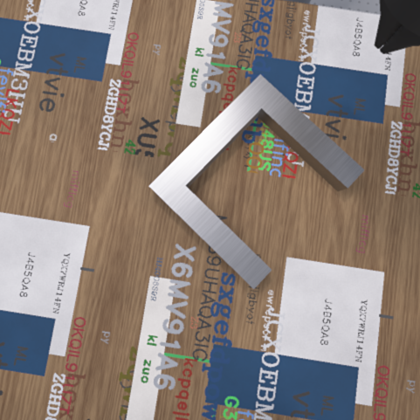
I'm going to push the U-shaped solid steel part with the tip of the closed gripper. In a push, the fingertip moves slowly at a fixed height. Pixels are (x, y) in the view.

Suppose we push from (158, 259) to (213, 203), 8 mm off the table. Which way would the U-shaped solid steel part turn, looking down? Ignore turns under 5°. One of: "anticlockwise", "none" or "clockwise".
none
